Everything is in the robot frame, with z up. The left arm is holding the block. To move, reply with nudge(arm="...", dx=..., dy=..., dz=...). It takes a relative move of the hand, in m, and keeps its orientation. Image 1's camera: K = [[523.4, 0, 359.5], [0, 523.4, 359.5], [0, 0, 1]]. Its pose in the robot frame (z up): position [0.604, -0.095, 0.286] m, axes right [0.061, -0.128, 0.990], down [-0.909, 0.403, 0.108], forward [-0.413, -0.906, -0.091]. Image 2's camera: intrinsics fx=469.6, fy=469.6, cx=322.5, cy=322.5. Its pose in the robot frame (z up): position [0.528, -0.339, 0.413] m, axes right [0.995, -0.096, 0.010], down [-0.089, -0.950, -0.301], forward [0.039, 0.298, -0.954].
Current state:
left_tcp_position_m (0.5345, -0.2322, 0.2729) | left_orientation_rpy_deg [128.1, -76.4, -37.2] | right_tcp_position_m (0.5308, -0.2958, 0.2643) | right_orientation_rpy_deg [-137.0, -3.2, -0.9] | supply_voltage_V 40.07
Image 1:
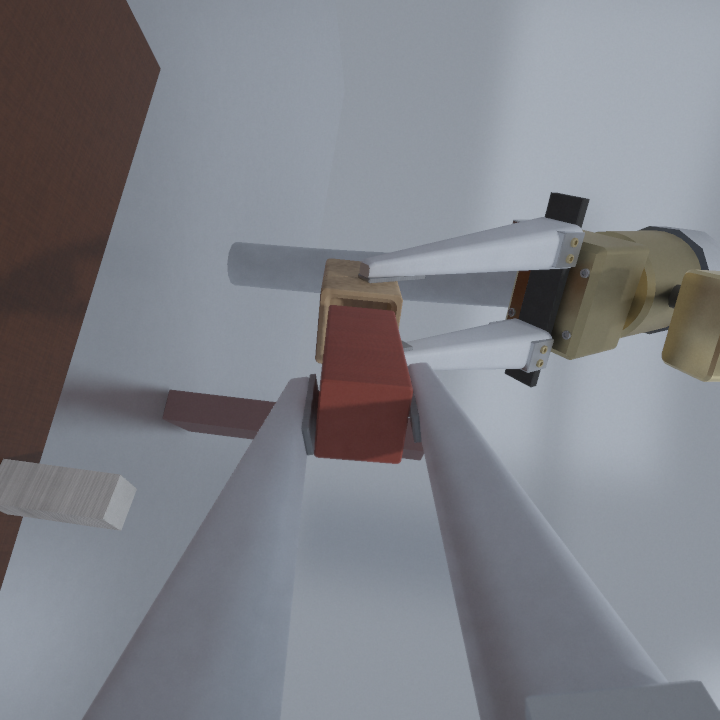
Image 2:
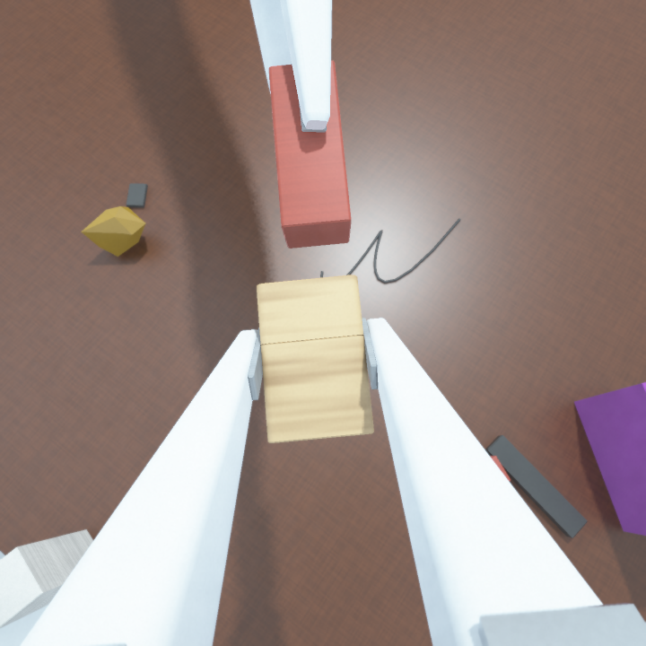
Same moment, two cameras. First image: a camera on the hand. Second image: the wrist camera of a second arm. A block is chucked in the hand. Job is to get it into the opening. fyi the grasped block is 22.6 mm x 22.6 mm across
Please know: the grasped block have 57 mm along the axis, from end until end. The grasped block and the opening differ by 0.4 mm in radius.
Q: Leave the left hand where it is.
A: nudge(arm="left", dx=0.0000, dy=0.0000, dz=0.0000)
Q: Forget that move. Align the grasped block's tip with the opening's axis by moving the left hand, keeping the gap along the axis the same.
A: nudge(arm="left", dx=-0.0046, dy=0.0000, dz=0.0003)
